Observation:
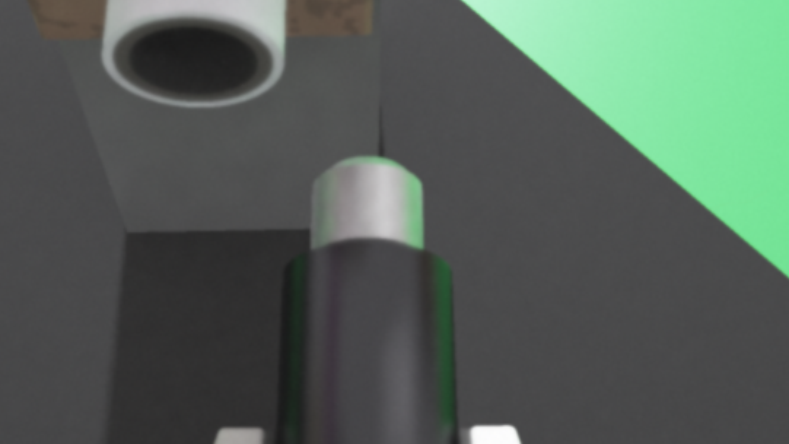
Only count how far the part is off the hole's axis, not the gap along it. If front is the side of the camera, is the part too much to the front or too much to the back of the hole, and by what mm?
Too much to the back, 26.2 mm.
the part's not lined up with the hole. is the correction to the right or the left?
to the left
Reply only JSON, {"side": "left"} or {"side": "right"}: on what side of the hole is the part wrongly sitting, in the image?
{"side": "right"}
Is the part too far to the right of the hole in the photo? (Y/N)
Y
